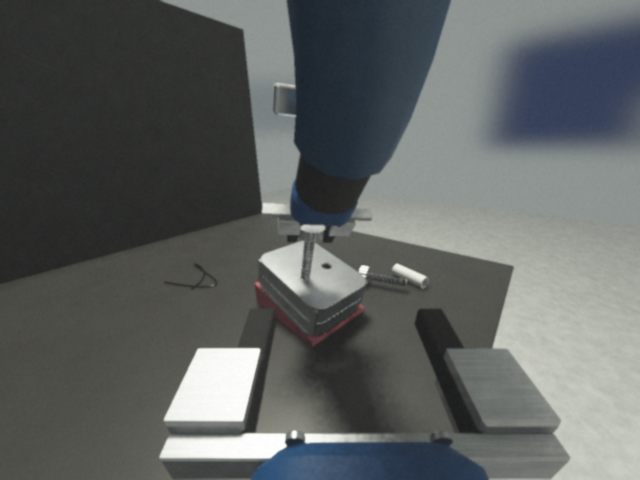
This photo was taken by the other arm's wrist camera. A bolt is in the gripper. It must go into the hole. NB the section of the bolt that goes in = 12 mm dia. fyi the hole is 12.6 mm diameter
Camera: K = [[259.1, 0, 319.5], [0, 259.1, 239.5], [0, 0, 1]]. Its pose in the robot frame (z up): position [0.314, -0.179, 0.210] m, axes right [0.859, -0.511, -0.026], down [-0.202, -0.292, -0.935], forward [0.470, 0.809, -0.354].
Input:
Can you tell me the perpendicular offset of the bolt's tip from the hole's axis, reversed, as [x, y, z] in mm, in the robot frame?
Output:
[38.1, 12.3, 0.9]
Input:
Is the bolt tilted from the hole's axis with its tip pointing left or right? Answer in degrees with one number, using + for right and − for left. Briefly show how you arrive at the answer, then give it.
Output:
Tip at [304, 277]
50 mm back along its center line: [309, 241]
If it were straight, that would be at [309, 241]
The difference has a component of 0.0 px left
At about 0.92 px/mm, that's 0.0 / 0.92 = 0.0 mm
Its tail end leans asin(0.0 / 50) = 0° that way
Final answer: 0
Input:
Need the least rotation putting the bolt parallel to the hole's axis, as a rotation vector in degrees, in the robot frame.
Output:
[0, 0, 0]
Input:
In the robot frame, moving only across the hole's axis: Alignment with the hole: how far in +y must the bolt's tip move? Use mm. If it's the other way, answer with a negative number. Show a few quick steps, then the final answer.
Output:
Move right ≈ 24.1 mm, along [0.82, -0.55, -0.17]
Move away from the camera ≈ 31.9 mm, along [0.58, 0.80, 0.15]
y: 24.1 × -0.55 + 31.9 × 0.8 = 12.3 mm
Final answer: 12.3
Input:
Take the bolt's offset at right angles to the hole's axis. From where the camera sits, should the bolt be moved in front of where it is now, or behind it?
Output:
behind
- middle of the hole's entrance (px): [326, 265]
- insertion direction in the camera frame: [-0.13, 0.86, 0.50]
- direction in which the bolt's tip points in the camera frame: [-0.13, 0.86, 0.50]
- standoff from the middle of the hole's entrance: 1.0 mm
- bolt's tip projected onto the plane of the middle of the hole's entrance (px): [304, 278]
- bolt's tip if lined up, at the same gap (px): [326, 265]
